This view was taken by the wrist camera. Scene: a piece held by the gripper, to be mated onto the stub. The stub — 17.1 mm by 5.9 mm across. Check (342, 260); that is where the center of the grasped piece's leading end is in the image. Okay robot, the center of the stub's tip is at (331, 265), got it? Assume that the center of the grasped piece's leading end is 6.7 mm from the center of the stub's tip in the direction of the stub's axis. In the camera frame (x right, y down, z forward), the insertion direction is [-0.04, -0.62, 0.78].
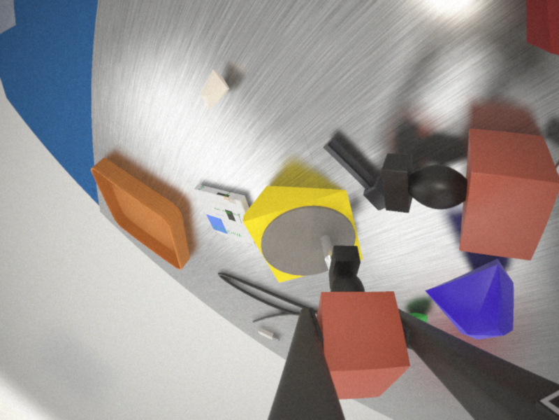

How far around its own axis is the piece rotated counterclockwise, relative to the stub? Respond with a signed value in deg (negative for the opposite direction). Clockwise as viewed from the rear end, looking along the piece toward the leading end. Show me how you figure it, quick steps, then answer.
Across its leading end, its midline runs from (330, 260) to (354, 260)
Matched to the stub, that would run from (331, 262) to (354, 257)
So it's rolled about 20° clockwise
Answer: -20
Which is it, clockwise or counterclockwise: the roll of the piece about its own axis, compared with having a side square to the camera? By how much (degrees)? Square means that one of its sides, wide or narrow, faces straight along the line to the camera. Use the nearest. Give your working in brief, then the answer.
Across its leading end, its midline runs from (330, 260) to (354, 260)
Square to the camera, that would run from (330, 262) to (354, 258)
So it's rolled about 14° clockwise
Answer: clockwise, 14°
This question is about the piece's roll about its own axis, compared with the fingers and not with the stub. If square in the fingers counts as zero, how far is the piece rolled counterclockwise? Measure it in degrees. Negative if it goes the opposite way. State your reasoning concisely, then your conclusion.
Across its leading end, its midline runs from (330, 260) to (354, 260)
Square in the fingers, that would run from (330, 260) to (354, 260)
So it's rolled about 0°
Answer: 0
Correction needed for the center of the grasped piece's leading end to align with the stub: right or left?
left
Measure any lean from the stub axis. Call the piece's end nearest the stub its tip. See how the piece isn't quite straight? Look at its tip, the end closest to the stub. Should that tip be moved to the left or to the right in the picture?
Left
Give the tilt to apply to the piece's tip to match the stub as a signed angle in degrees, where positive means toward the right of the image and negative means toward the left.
-5°
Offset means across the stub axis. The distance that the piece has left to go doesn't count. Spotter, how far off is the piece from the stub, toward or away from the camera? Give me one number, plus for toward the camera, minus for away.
+10.9 mm
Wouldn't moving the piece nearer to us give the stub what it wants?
No
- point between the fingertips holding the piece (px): (346, 312)
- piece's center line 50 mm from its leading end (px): (352, 338)
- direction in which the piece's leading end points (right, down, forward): [0.05, -0.62, 0.78]
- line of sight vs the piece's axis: 49°
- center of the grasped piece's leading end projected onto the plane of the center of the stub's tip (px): (340, 251)
